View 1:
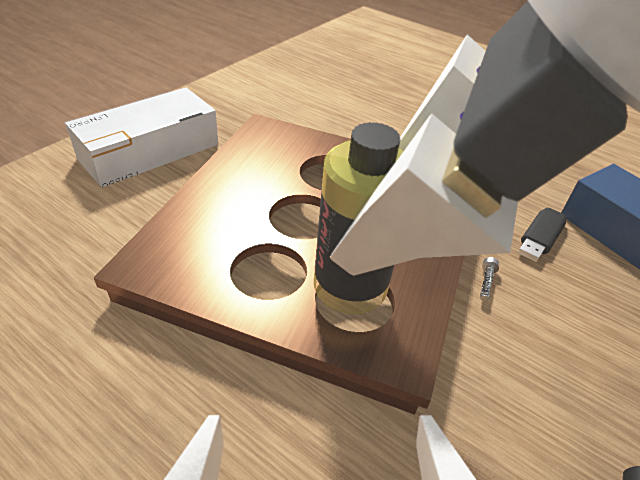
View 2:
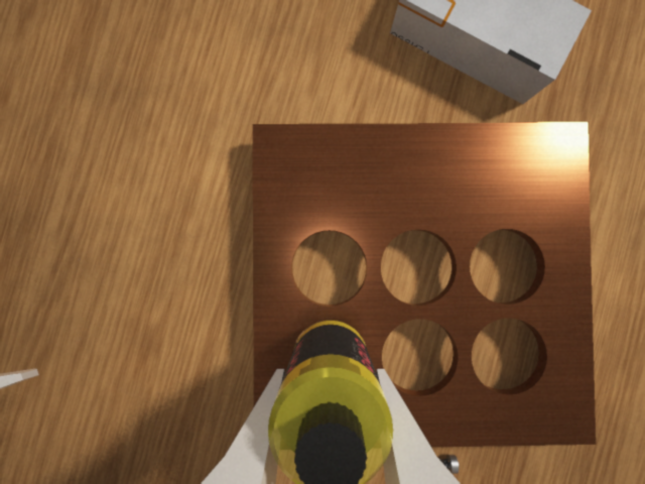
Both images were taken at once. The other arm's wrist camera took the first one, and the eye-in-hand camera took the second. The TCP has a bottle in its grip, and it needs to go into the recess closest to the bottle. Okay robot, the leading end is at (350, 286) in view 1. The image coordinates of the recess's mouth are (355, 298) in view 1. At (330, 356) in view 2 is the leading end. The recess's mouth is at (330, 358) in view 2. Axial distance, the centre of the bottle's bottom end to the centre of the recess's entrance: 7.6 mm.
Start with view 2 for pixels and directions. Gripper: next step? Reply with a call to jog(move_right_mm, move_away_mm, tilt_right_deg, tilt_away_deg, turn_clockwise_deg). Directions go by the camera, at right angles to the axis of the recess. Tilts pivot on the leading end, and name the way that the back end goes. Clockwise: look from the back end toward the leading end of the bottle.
jog(-0.3, 3.4, 1, 0, 0)
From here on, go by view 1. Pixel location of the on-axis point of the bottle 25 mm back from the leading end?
(356, 251)
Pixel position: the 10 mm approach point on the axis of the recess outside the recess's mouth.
(357, 285)
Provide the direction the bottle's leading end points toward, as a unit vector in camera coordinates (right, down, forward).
[-0.07, 0.71, 0.70]
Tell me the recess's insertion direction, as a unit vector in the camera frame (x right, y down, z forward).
[-0.07, 0.72, 0.69]
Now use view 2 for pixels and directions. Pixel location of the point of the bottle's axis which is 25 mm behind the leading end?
(330, 373)
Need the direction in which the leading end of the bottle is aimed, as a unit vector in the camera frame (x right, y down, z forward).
[0.00, 0.02, 1.00]
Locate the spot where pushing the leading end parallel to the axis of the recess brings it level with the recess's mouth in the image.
(330, 351)
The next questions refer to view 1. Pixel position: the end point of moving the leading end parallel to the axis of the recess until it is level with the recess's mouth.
(348, 296)
